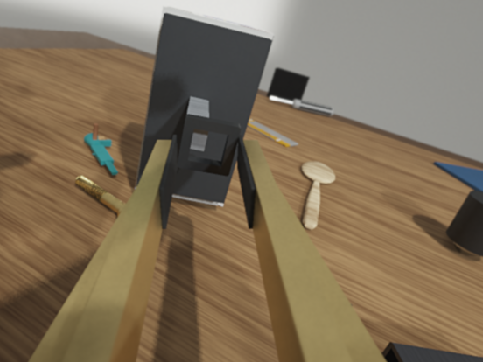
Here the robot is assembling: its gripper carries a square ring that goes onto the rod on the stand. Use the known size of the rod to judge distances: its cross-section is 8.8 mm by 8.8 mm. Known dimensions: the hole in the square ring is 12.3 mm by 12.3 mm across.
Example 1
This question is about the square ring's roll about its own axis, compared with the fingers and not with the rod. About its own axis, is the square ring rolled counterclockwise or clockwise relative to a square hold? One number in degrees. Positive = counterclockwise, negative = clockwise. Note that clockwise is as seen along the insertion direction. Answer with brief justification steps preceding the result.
Across its leading end, its midline runs from x=181, y=138 to x=233, y=148
Square in the fingers, that would run from x=181, y=143 to x=234, y=143
So it's rolled about 11° clockwise
Answer: -11
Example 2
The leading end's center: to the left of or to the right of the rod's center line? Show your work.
Leading end at x=208, y=143, rod at x=194, y=138
Gap along the axis ≈ 1.2 mm
Pushed straight on, it lands at x=208, y=142
Its miss has a component of 13.6 px right
Scale that way ≈ 2.73 px/mm
Offset = 13.6 / 2.73 = 5.0 mm
Answer: right
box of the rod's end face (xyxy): [180, 124, 209, 151]
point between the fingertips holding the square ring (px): x=207, y=150
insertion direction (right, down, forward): [0.00, -0.43, 0.90]
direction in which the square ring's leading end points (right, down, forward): [0.00, -0.43, 0.90]
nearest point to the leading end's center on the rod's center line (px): x=194, y=139
